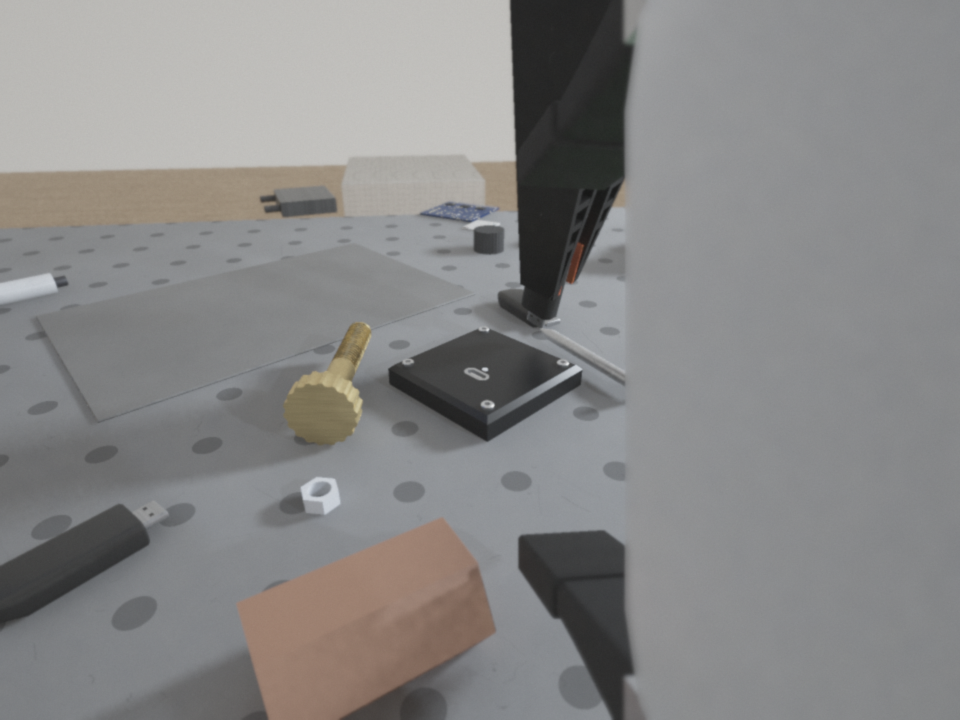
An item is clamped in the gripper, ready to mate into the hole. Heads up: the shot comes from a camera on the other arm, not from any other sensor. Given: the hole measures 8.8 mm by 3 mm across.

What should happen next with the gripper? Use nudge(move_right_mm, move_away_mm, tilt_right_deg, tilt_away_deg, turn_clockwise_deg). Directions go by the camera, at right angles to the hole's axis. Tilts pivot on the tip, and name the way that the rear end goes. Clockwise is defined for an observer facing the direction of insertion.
nudge(-22.2, -30.8, -7, 14, 2)
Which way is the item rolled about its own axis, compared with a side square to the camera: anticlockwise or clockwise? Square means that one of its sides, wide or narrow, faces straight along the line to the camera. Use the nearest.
Clockwise
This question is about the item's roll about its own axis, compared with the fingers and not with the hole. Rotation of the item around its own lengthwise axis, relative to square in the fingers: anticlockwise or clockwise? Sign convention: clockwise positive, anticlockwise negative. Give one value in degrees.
7
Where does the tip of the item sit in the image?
(535, 323)
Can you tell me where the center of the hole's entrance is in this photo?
(476, 374)
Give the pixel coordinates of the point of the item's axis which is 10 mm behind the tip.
(539, 303)
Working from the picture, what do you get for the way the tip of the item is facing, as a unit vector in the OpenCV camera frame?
[-0.12, 0.73, 0.67]
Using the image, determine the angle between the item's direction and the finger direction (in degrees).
0
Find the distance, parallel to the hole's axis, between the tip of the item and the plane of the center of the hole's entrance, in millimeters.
7 mm
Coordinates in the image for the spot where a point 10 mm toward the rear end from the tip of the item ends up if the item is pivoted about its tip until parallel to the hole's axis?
(536, 300)
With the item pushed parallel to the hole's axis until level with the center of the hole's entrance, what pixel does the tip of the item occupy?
(534, 339)
